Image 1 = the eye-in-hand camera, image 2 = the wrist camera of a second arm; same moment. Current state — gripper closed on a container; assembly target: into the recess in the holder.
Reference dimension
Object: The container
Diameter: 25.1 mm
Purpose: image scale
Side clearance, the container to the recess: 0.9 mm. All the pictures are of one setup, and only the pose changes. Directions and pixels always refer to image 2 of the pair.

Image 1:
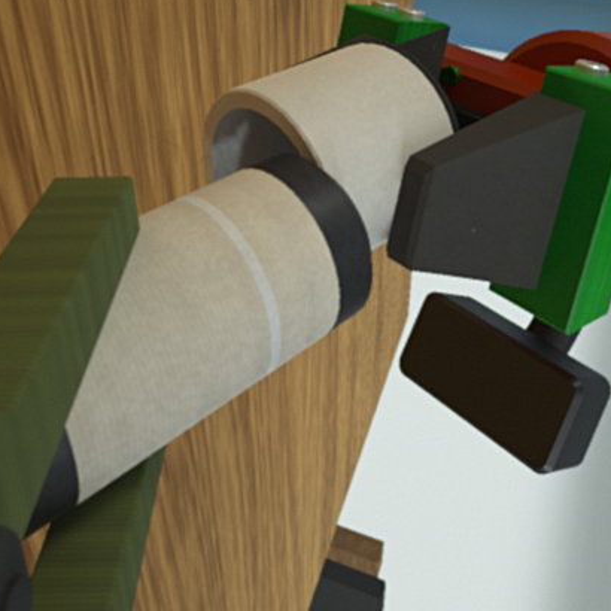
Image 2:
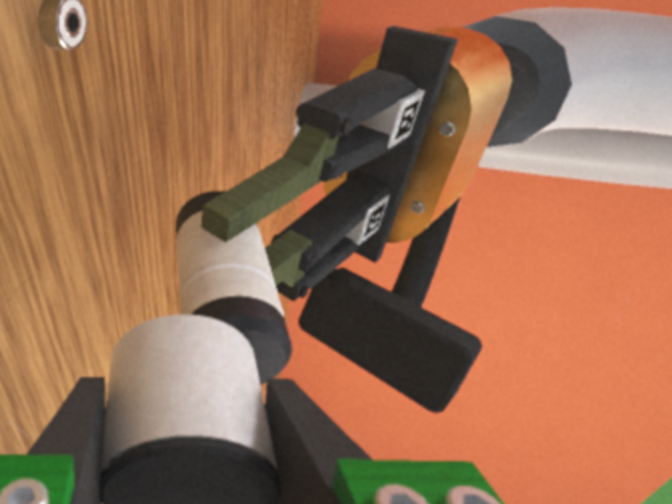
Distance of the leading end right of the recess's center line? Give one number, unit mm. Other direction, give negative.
+12.9

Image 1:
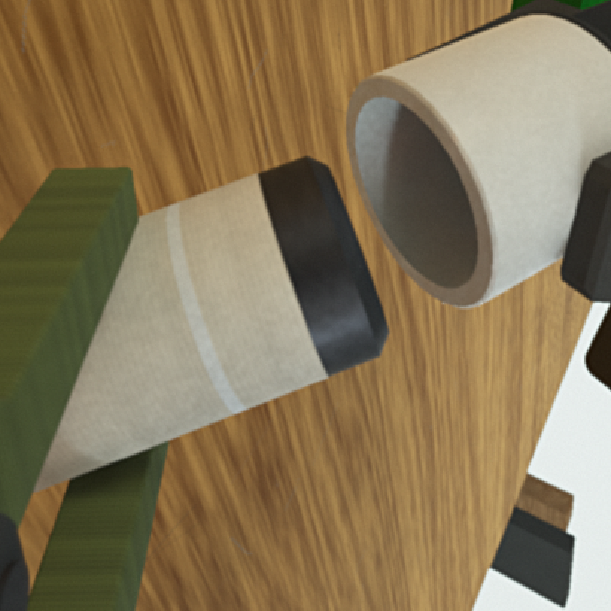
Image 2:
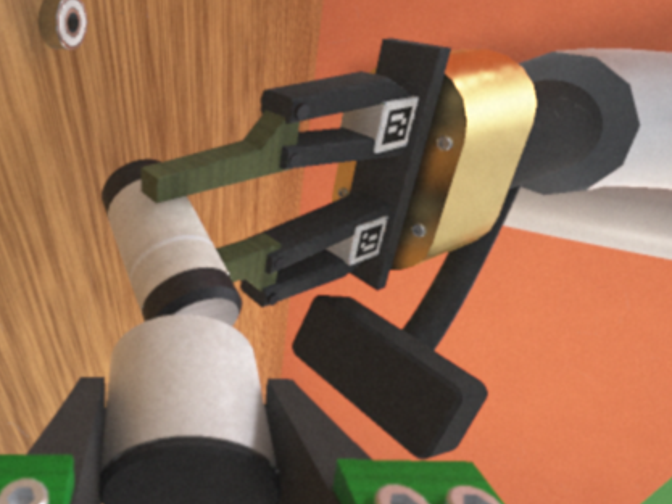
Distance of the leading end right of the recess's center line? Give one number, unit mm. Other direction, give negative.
+4.8
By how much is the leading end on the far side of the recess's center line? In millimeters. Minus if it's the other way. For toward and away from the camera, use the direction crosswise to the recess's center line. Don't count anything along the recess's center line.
+0.6

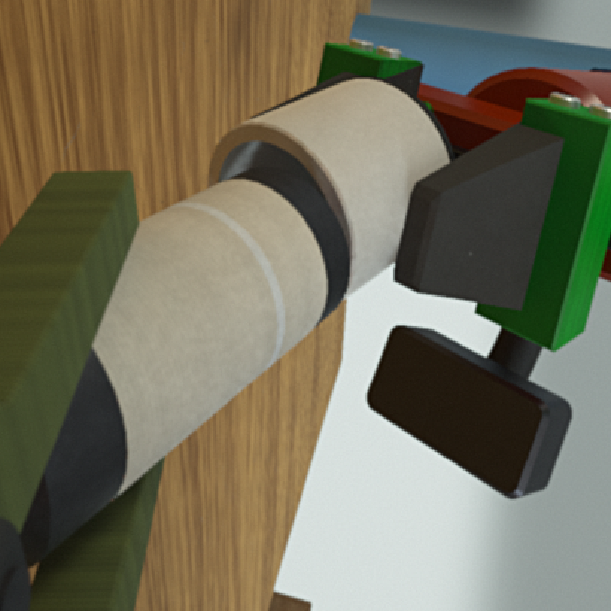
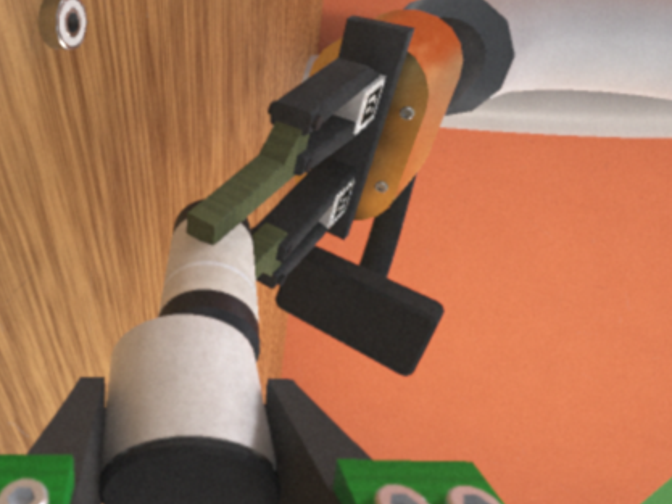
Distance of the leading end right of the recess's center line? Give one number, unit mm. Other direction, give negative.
+5.8
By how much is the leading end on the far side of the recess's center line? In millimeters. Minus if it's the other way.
+0.7

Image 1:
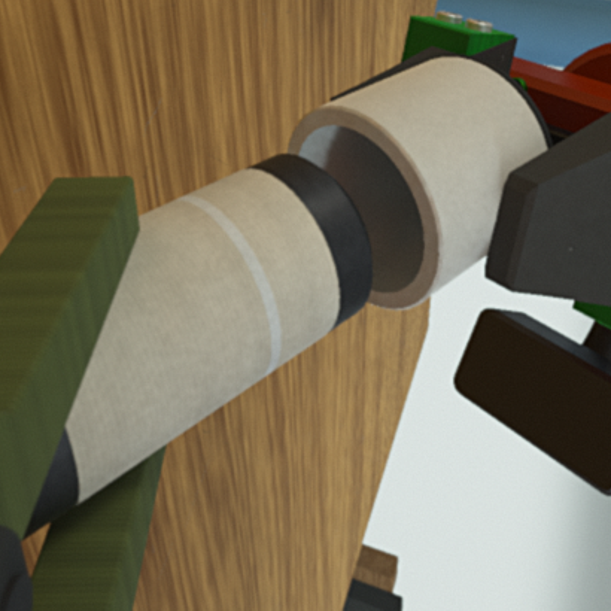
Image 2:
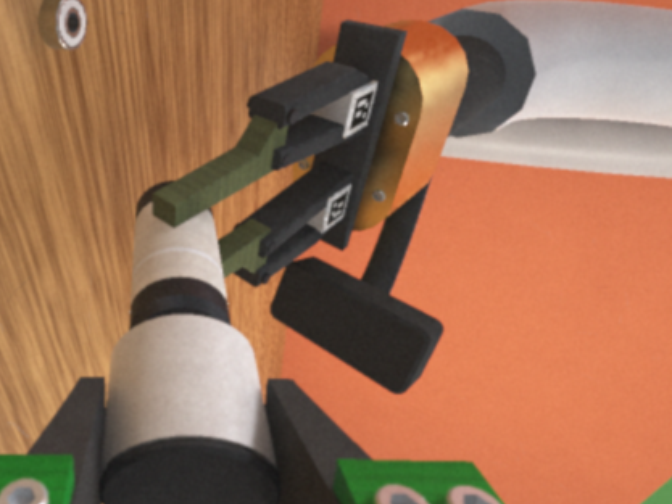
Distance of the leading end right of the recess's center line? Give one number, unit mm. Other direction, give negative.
0.0
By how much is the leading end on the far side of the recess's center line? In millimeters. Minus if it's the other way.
0.0
